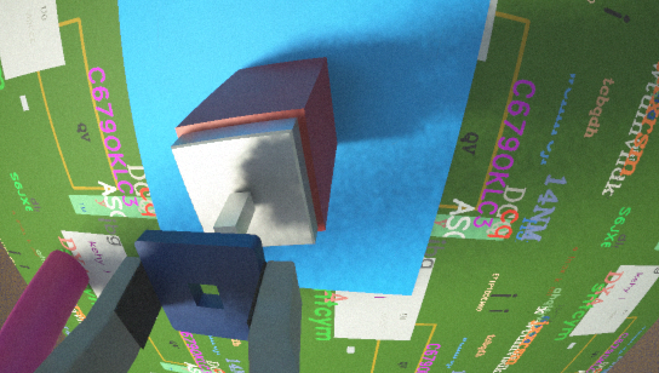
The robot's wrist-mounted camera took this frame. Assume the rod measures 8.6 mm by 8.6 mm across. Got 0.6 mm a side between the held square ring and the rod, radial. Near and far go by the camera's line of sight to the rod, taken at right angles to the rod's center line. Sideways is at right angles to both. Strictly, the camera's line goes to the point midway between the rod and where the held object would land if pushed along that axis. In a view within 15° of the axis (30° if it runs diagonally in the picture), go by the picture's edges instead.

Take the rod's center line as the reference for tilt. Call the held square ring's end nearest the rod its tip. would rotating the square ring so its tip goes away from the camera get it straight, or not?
no
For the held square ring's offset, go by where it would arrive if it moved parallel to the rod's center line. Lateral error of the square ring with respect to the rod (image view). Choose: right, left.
Right
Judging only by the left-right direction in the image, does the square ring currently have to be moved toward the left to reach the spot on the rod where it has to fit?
Yes
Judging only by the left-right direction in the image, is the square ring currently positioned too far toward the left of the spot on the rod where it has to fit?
No
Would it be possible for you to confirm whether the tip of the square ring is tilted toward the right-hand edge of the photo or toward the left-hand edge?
It is tilted toward the right-hand edge.
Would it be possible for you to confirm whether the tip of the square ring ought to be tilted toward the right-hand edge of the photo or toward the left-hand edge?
It ought to be tilted toward the left-hand edge.
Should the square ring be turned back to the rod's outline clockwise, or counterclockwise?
counterclockwise
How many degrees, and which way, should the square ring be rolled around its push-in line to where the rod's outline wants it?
4° counterclockwise.
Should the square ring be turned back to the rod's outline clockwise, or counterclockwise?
counterclockwise
